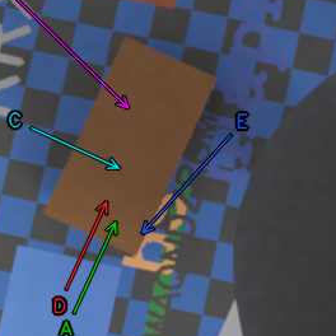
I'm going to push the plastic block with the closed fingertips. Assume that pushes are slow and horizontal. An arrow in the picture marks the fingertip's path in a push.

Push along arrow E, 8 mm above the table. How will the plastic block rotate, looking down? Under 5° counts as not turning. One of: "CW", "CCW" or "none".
CW
